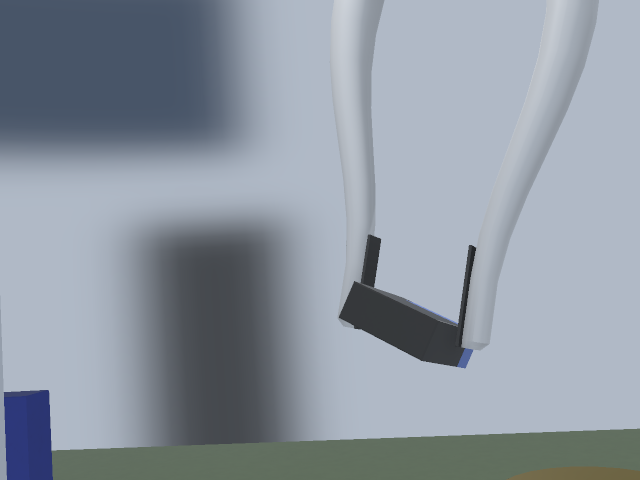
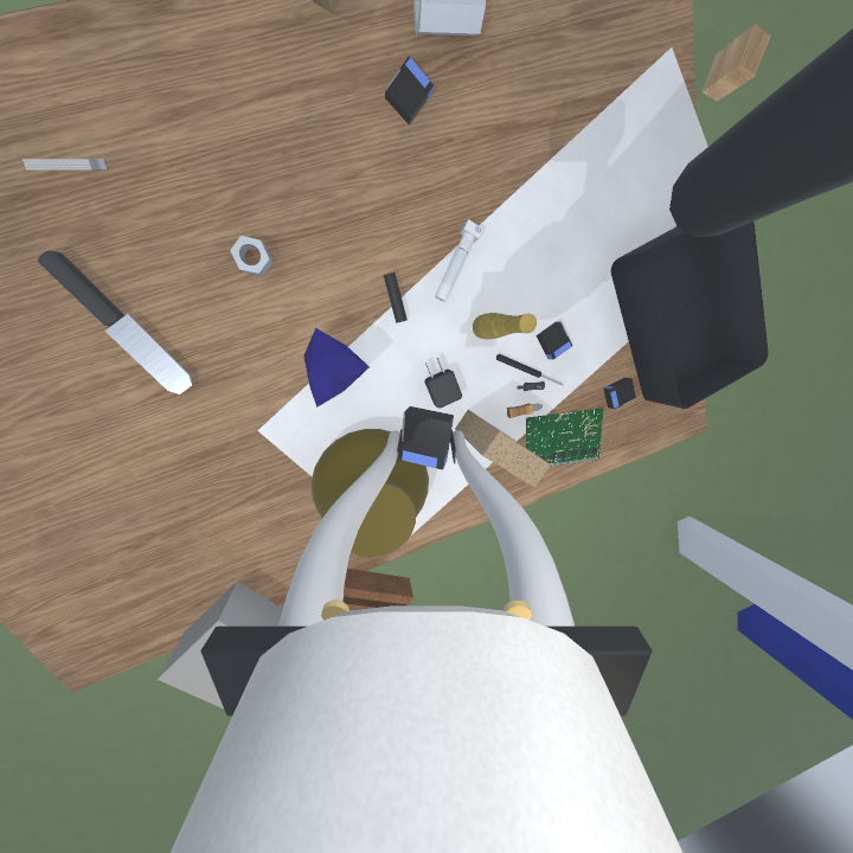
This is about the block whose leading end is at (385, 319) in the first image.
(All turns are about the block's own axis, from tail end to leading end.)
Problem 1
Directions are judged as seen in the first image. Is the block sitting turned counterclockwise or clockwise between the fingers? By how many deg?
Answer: Clockwise, 15 degrees
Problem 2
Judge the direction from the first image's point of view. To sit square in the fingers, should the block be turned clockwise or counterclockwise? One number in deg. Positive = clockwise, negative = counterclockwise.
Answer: -15
